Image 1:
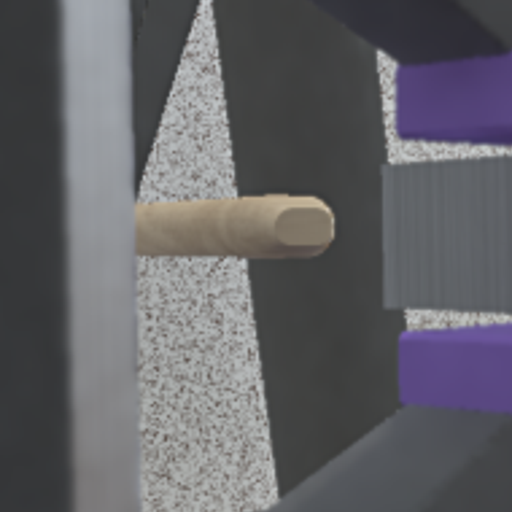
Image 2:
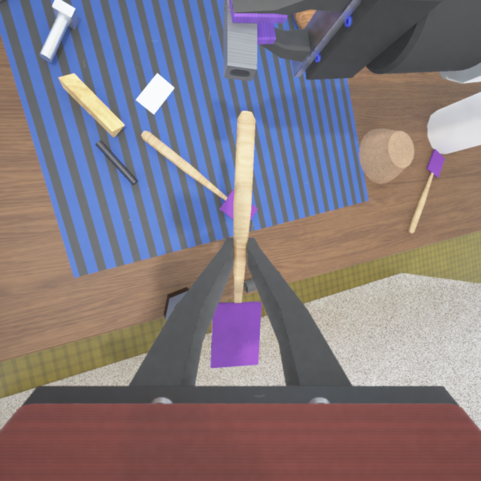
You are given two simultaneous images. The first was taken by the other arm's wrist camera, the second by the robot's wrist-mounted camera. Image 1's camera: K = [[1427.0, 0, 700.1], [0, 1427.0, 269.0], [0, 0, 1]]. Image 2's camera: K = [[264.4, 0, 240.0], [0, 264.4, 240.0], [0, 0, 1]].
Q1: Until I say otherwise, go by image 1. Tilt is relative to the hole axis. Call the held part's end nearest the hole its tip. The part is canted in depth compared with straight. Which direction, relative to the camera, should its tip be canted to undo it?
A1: Away from the camera
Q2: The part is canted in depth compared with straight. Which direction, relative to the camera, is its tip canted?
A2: Toward the camera
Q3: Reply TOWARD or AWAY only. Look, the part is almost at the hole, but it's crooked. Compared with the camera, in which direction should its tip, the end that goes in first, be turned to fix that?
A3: AWAY
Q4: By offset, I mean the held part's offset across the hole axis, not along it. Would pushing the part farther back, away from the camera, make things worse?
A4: No
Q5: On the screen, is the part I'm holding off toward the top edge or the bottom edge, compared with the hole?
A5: top
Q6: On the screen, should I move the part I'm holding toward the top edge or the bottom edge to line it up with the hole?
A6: bottom
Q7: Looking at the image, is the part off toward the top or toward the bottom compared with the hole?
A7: It's off toward the top of the image.
